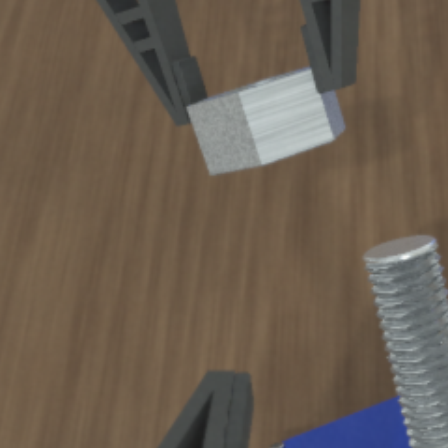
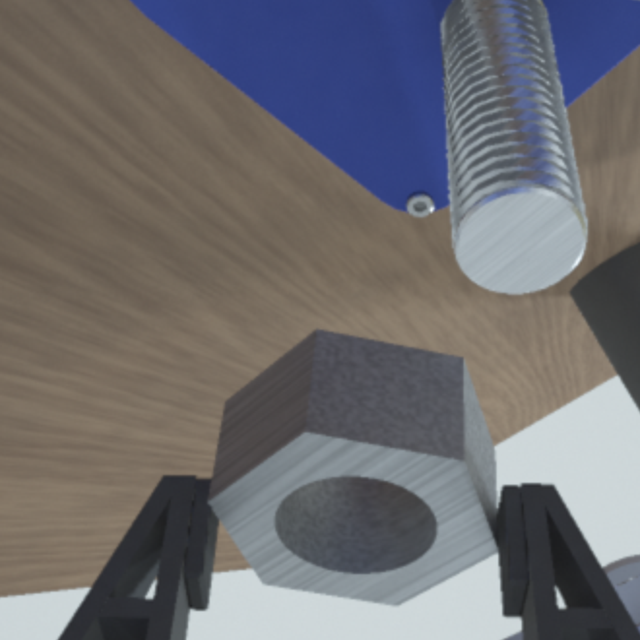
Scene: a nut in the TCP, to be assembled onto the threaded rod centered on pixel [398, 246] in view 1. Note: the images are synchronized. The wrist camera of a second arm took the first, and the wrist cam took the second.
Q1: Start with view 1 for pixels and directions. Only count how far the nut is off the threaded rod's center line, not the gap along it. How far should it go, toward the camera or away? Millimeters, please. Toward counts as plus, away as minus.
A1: +4.9 mm
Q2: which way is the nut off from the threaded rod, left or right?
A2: left
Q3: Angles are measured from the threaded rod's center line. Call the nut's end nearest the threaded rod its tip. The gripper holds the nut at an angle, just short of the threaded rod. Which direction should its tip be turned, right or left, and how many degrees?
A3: Left, 2 degrees
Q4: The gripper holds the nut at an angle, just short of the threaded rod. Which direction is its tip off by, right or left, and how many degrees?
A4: Right, 2 degrees
